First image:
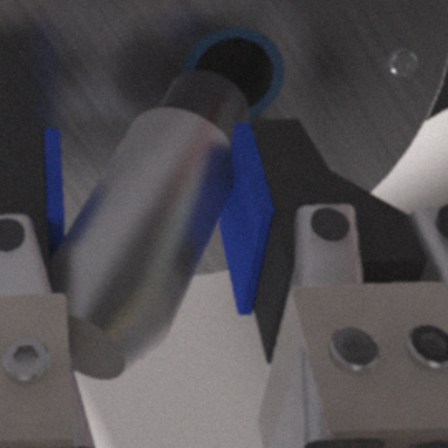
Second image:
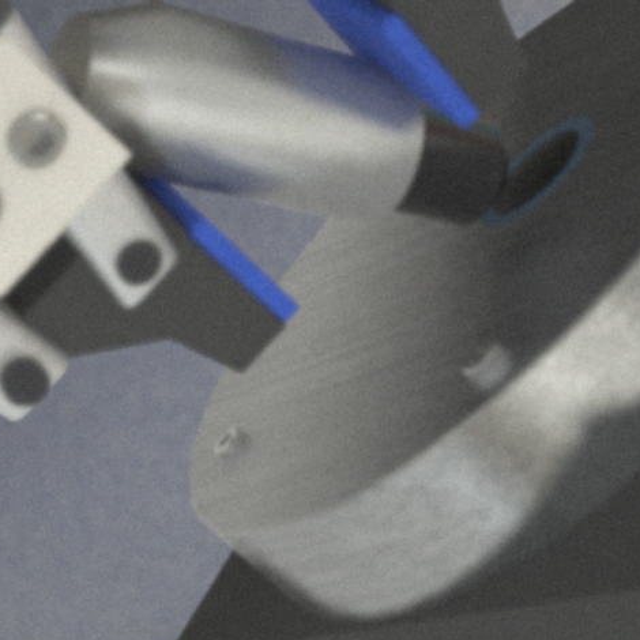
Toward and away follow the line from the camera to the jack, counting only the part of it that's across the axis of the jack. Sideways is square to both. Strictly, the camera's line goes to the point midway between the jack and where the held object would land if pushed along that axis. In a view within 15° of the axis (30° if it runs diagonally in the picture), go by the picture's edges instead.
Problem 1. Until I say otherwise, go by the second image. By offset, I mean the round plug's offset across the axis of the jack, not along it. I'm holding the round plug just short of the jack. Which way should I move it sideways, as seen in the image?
Right.
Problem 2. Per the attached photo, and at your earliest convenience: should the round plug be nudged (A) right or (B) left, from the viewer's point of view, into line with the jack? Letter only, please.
A
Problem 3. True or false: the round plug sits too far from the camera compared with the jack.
False
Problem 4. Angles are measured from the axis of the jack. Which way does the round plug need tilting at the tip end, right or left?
Left
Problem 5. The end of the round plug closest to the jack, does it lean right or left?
It leans right.
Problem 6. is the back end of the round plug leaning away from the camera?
no
